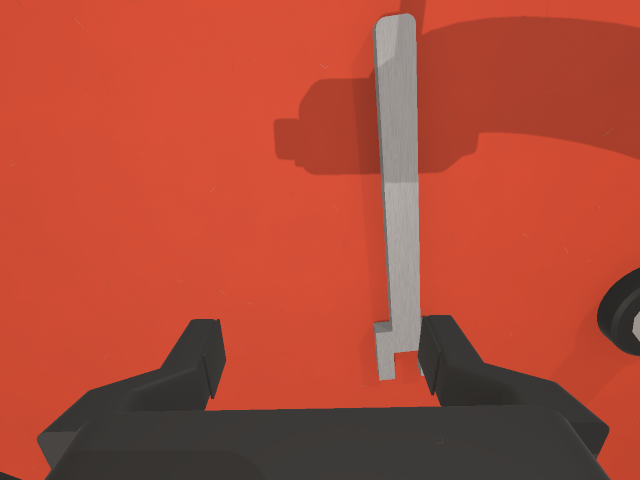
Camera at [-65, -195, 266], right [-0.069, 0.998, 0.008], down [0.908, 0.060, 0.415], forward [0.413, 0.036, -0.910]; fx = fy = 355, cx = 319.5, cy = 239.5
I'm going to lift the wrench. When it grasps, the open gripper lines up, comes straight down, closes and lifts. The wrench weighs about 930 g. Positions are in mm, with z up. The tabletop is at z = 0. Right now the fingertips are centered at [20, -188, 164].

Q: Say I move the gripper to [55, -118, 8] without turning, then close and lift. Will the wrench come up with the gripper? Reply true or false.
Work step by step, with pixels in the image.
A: Open fingertips: [358, 248] and [446, 247]
Their height above the table: 8 mm
Way in: clear.
The fingers overlap it by 6 mm from their tips.
Width at the pads: 26 mm
Once gripped, the pads press on it about 5° from head-on.
Weight: about 930 g
Center of mass: [401, 248], 1 mm horizontally from the middle of where it's gripped
The pads can hold that.
Answer: true

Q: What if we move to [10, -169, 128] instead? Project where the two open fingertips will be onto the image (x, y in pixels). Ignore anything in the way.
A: [285, 268] and [445, 265]

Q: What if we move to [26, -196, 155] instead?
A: [207, 335] and [390, 332]

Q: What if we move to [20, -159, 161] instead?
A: [304, 339] and [496, 336]

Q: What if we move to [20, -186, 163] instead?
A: [229, 339] and [424, 335]
